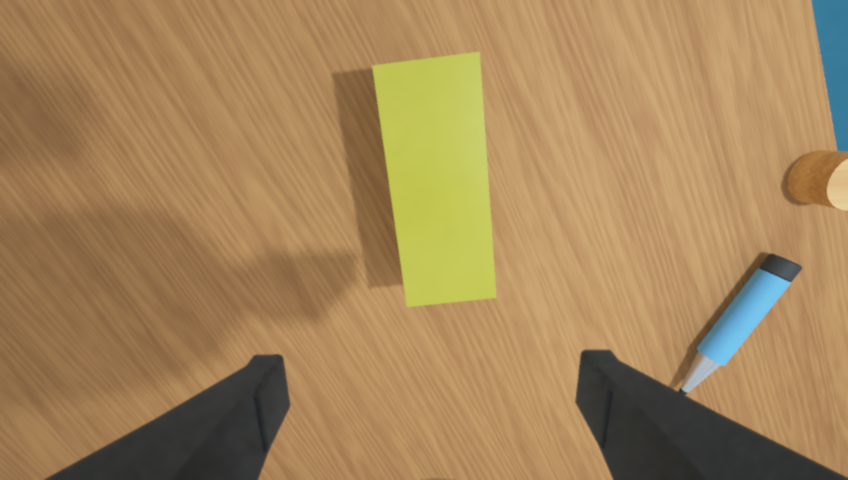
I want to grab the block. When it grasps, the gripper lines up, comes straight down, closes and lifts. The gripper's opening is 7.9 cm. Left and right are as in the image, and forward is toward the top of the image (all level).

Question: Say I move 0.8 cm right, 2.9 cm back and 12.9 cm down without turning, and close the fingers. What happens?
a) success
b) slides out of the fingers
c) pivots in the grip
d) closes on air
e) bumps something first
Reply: a
